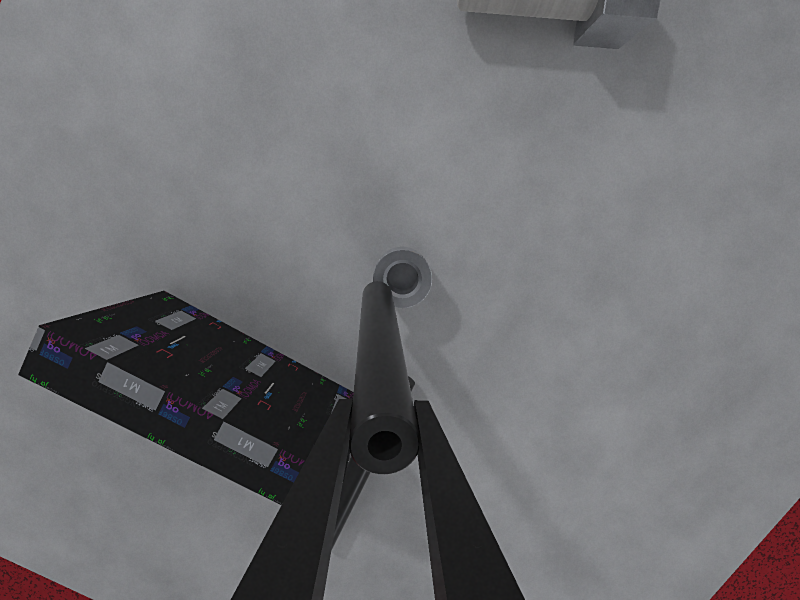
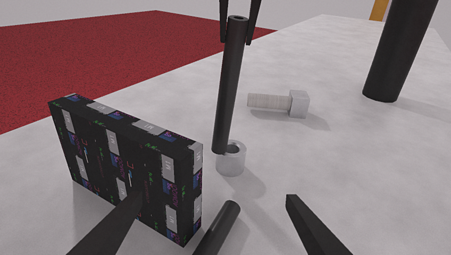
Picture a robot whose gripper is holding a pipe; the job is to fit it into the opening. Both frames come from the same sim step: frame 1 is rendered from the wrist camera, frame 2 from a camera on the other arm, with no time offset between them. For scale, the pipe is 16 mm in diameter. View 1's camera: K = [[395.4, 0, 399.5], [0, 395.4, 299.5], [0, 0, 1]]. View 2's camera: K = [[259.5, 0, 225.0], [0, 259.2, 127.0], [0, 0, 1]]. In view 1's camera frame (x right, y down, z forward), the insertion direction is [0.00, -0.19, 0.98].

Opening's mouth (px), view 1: (402, 279)
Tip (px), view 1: (377, 295)
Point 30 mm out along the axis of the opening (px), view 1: (403, 287)
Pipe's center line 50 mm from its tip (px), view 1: (378, 326)
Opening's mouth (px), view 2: (231, 147)
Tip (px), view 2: (218, 149)
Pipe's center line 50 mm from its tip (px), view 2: (225, 108)
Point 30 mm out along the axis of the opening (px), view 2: (233, 123)
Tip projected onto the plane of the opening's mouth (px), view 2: (218, 151)
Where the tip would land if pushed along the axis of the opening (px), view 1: (377, 294)
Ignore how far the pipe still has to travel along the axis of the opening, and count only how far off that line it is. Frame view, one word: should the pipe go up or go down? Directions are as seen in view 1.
up
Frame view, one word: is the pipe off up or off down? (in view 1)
down
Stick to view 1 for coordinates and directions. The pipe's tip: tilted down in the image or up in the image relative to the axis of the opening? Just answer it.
Up
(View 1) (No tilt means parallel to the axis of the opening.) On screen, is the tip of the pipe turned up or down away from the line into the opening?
up
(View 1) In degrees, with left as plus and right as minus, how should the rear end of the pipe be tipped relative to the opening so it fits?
+3.8°
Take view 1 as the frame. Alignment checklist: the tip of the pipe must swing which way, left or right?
right
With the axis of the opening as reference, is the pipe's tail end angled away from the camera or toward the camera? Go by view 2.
Toward
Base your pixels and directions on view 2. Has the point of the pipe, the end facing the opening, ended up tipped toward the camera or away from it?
Away from it
